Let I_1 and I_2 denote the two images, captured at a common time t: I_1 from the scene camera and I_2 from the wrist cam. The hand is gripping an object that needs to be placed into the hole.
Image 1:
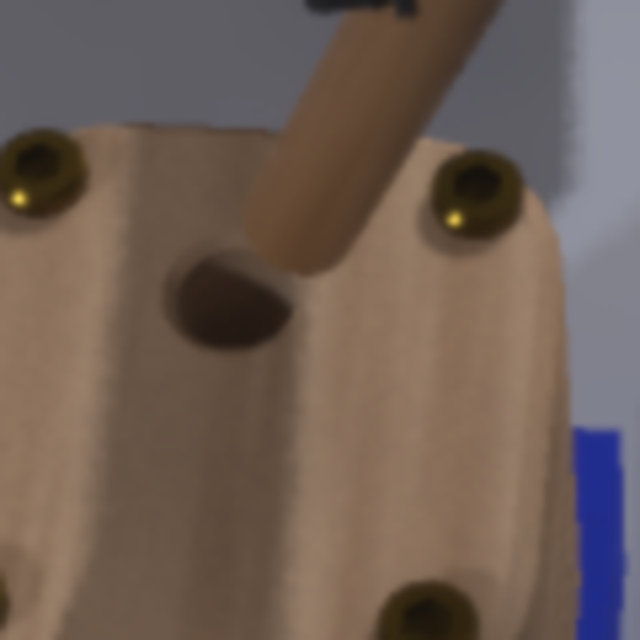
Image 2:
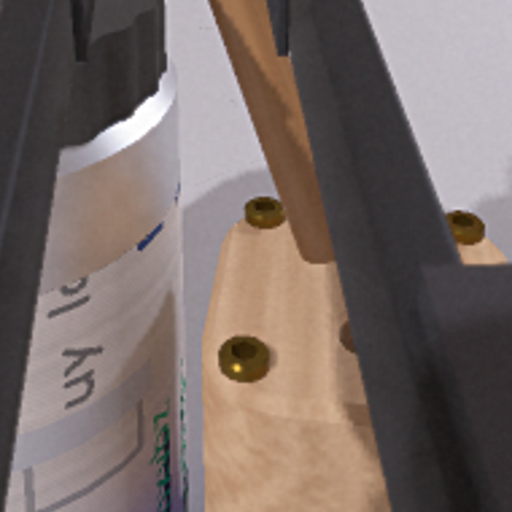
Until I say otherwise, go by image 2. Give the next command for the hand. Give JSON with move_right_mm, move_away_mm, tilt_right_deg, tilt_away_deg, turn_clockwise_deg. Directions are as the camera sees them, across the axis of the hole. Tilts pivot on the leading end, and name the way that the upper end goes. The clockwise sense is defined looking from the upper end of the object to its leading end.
{"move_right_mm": 4.8, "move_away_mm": -1.1, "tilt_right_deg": 20, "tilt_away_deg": -7, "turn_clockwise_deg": 0}

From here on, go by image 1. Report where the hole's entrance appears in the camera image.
[234, 292]

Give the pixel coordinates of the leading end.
[297, 226]

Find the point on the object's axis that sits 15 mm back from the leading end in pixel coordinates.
[364, 111]

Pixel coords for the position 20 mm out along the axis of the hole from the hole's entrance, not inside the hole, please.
[194, 92]

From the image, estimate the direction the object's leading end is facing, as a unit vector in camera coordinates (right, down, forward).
[-0.29, 0.38, 0.88]

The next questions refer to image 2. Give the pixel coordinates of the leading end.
[329, 251]

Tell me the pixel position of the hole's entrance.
[370, 332]

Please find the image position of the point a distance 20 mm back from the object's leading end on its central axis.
[270, 89]

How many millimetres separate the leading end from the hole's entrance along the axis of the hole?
9.1 mm

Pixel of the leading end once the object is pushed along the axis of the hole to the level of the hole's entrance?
[328, 321]

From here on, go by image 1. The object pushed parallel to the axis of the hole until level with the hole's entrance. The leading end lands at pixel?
[311, 313]

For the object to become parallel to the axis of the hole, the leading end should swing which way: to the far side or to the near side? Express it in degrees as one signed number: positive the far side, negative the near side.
-12

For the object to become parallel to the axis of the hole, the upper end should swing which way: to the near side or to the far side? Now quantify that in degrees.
12° to the far side
